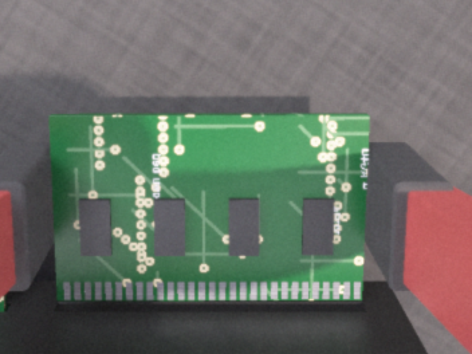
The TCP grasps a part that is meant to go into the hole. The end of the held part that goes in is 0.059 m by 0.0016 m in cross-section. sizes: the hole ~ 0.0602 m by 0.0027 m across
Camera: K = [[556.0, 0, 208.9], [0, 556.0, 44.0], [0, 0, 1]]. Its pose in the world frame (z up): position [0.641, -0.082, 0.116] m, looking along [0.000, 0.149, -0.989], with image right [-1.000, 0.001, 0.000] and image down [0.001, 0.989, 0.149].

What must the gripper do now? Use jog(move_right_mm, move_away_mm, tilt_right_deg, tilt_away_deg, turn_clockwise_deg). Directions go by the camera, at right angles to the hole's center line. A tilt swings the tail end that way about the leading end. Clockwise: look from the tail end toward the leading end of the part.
jog(0.1, 0.2, 0, 0, 0)
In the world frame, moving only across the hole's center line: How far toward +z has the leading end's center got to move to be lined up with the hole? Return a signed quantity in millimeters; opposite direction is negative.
-0.2
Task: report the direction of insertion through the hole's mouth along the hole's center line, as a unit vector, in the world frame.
[0.00, 1.00, 0.00]
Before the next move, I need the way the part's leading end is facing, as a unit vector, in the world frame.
[0.00, 1.00, 0.00]
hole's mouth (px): [210, 306]
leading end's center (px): [209, 298]
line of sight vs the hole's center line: 56°
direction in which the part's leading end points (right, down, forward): [0.00, 0.99, 0.15]
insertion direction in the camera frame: [0.00, 0.99, 0.15]
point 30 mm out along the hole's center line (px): [210, 160]
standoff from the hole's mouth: 1.8 mm
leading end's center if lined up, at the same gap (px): [210, 298]
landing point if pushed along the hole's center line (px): [209, 307]
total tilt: 0°
